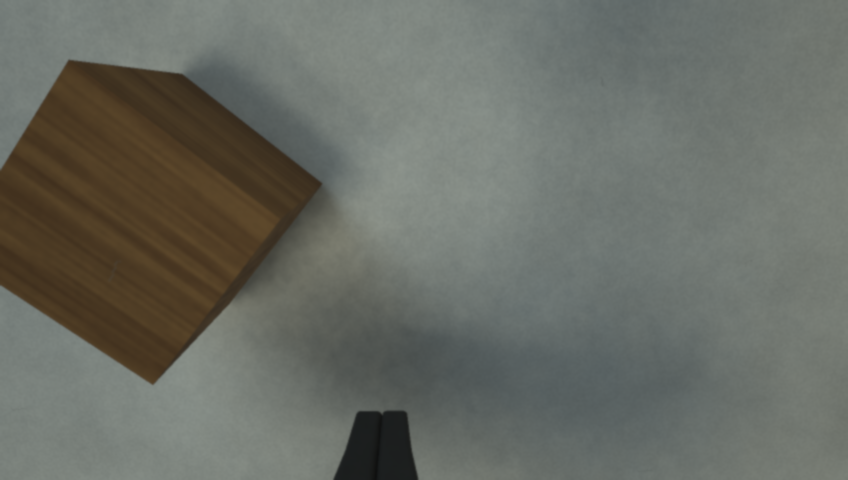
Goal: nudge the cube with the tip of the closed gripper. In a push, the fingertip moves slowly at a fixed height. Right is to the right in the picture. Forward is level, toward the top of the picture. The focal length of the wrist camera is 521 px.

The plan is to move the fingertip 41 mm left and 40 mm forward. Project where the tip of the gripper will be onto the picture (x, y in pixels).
(159, 242)

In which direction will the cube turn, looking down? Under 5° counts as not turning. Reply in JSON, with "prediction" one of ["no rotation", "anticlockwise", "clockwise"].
{"prediction": "no rotation"}

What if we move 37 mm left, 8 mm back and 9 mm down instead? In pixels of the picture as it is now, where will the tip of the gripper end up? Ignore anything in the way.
(226, 436)
